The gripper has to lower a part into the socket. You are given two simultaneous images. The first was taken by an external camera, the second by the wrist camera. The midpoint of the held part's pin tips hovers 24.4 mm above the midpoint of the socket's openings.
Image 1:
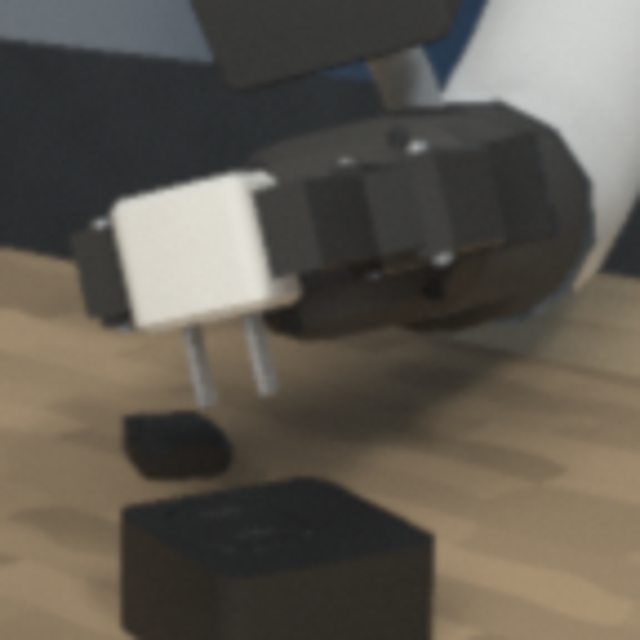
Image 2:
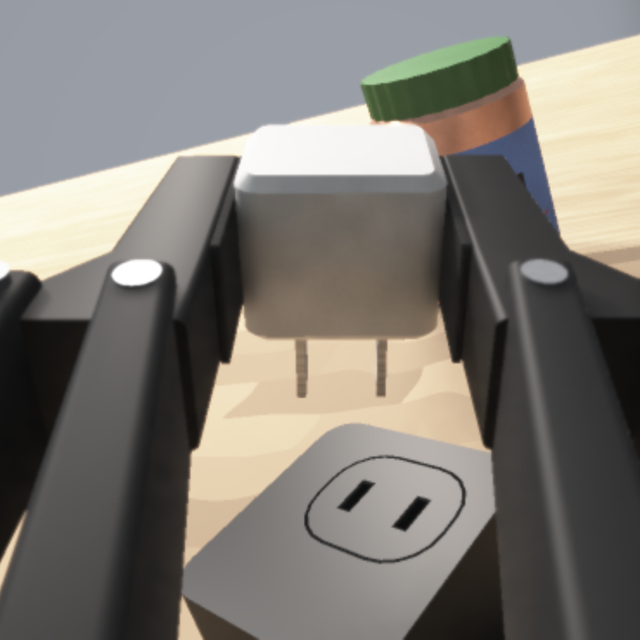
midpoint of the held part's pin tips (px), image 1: [239, 401]
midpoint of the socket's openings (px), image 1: [238, 523]
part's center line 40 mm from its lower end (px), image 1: [193, 196]
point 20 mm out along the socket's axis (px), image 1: [239, 423]
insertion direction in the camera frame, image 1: [0.01, 0.99, 0.15]
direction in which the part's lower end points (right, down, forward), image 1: [0.21, 0.97, -0.11]
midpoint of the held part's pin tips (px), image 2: [341, 386]
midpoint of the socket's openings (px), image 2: [383, 504]
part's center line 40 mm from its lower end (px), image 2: [340, 159]
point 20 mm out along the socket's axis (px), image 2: [349, 408]
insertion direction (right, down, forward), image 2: [0.30, 0.91, 0.29]
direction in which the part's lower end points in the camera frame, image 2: [0.00, 0.89, 0.45]
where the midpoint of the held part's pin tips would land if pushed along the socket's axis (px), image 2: [383, 504]
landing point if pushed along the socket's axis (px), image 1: [238, 523]
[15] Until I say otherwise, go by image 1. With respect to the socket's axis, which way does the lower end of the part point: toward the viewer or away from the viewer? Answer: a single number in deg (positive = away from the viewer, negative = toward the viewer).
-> -14
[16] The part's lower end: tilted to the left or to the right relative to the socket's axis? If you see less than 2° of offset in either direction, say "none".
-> right
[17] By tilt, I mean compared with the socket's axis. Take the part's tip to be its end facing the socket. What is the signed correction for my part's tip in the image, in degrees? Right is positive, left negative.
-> -13°
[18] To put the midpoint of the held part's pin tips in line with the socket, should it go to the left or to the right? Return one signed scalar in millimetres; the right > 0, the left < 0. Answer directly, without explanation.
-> 0.0
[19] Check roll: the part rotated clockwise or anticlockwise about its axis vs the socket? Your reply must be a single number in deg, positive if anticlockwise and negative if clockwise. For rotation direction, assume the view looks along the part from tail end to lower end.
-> +40
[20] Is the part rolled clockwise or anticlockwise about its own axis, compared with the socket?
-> anticlockwise
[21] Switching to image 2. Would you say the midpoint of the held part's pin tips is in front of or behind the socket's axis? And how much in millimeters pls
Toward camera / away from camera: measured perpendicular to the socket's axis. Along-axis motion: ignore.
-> in front, 0.1 mm
